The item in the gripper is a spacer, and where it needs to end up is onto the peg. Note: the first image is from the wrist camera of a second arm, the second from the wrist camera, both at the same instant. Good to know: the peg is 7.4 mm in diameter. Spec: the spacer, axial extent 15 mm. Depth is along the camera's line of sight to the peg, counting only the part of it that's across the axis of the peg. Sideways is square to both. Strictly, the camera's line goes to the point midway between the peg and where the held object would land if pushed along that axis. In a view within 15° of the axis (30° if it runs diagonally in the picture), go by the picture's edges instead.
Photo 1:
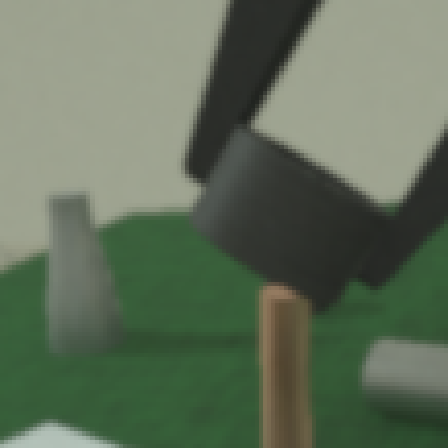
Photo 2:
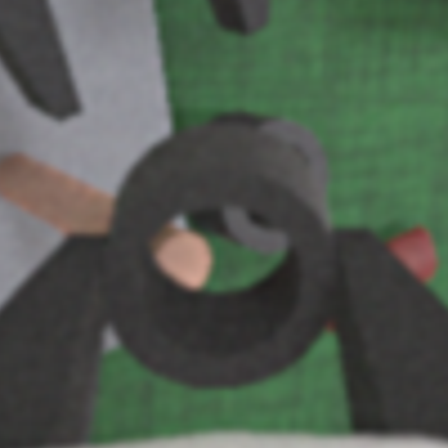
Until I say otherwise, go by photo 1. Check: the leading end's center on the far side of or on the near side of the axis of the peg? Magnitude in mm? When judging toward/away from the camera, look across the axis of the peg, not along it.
5.6 mm to the near side
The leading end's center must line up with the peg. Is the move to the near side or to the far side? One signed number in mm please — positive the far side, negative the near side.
5.6
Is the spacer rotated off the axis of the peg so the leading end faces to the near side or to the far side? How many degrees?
2° to the near side
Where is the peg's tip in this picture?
(285, 291)
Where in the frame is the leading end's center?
(263, 258)
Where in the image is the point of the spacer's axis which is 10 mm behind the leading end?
(299, 197)
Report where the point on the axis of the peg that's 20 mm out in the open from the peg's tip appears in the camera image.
(283, 155)
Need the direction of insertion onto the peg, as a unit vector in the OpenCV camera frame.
[0.02, 0.97, 0.25]
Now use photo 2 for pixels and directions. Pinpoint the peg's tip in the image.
(182, 264)
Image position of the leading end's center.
(220, 223)
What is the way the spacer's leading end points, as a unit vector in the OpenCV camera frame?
[-0.09, -0.23, 0.97]
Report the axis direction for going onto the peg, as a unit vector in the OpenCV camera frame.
[-0.58, -0.07, 0.81]
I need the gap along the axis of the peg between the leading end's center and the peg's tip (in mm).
6.3
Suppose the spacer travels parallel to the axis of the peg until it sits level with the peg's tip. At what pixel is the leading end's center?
(193, 211)
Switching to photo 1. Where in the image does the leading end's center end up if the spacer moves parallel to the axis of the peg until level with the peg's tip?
(264, 302)
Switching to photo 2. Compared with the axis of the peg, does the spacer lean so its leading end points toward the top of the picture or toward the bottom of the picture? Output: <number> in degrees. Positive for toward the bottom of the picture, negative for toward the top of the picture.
-23
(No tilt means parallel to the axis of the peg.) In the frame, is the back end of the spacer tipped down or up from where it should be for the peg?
down
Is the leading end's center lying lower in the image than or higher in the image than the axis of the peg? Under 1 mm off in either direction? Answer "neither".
Higher
